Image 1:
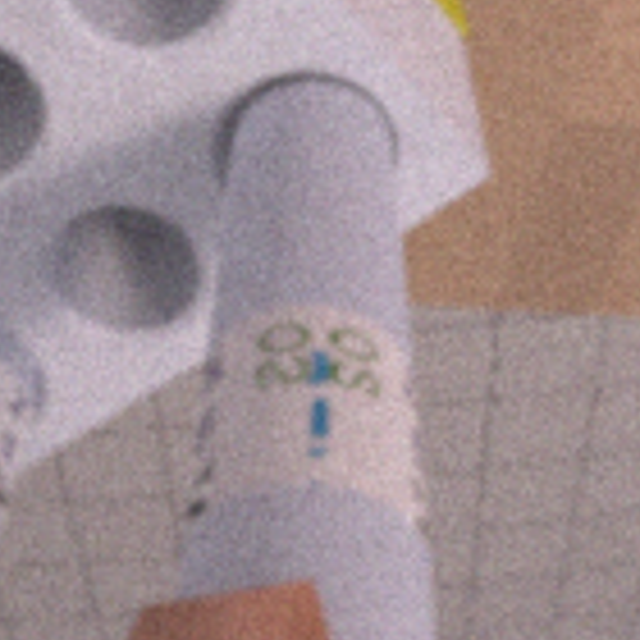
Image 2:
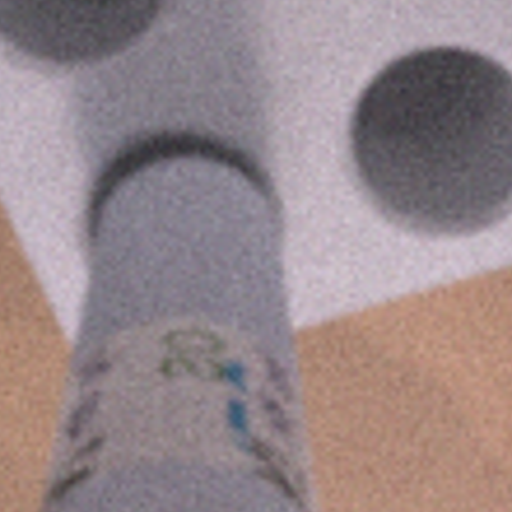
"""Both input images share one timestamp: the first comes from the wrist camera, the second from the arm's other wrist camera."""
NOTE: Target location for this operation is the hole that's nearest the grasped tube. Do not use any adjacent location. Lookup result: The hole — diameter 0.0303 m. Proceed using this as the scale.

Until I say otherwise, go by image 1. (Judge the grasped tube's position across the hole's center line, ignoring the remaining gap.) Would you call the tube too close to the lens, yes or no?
Yes
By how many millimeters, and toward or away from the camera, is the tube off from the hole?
2 mm toward the camera.
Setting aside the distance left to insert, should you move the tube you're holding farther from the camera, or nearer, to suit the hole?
Farther
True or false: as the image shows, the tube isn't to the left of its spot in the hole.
True
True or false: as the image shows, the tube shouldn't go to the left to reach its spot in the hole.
False
